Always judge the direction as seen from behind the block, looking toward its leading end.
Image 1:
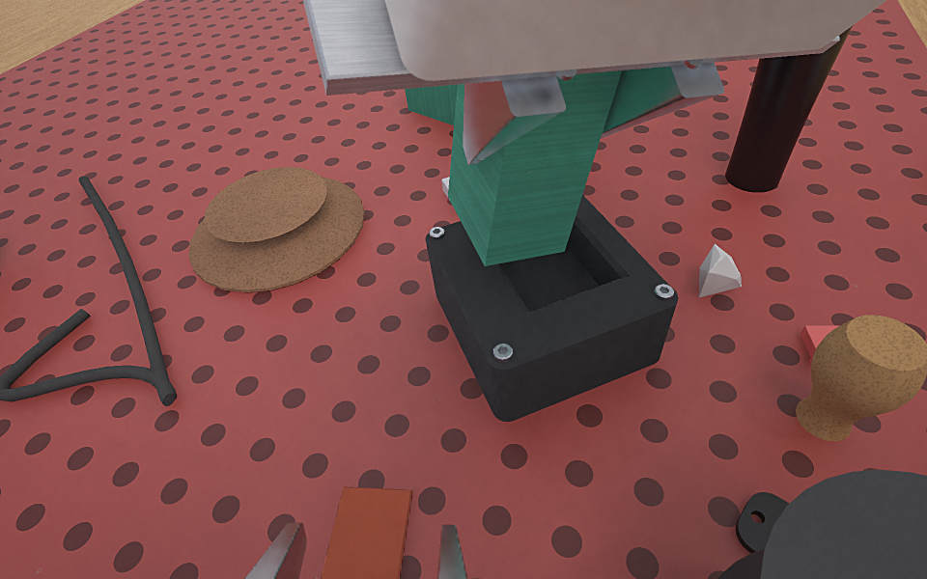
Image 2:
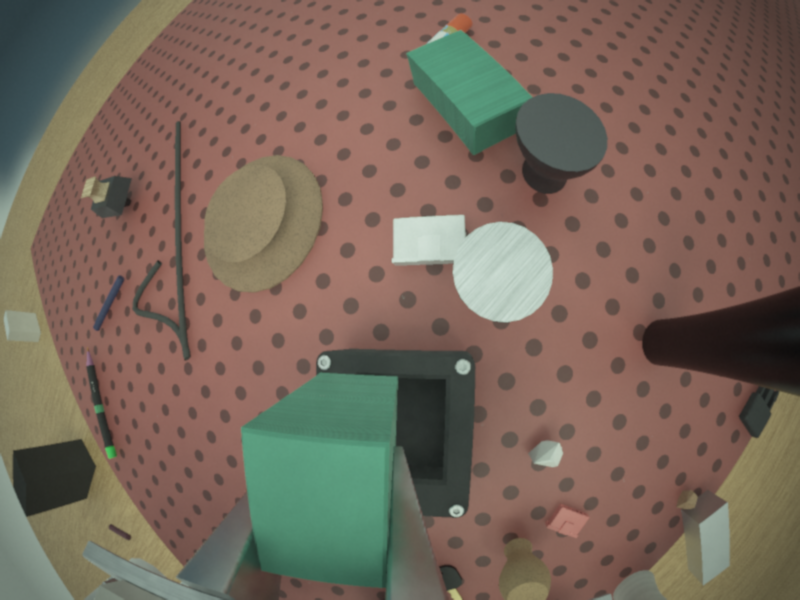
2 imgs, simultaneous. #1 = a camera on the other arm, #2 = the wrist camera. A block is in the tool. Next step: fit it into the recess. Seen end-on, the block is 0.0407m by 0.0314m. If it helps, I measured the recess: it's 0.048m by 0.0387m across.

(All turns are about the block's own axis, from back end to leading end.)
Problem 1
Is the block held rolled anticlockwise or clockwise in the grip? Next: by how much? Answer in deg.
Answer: 2° clockwise
